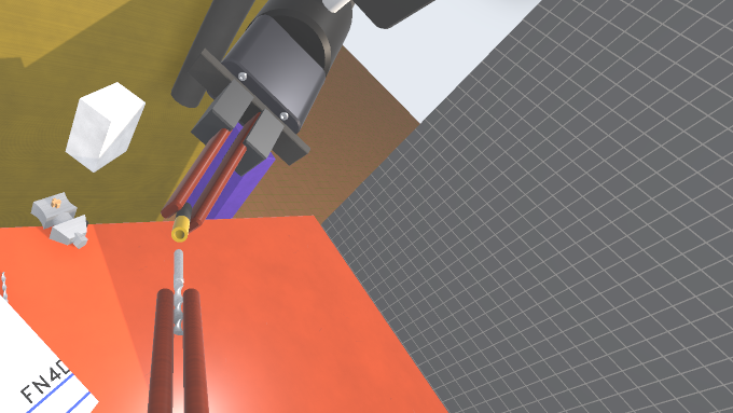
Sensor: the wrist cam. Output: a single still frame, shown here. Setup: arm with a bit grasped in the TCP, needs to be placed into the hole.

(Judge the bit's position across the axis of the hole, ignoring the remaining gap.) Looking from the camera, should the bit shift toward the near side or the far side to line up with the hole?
Near side

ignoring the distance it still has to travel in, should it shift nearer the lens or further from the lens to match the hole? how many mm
nearer the lens, 5.1 mm

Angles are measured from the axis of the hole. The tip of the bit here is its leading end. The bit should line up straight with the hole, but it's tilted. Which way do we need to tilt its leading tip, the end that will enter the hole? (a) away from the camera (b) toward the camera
a

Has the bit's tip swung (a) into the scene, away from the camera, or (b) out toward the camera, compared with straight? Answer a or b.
b

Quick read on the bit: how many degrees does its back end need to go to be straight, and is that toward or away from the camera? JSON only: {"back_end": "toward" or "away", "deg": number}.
{"back_end": "toward", "deg": 1.8}

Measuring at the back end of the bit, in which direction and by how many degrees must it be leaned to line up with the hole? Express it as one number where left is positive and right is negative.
+5.3°

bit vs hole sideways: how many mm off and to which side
1.2 mm, right

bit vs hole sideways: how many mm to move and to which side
1.2 mm, left

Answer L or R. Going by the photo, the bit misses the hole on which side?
R
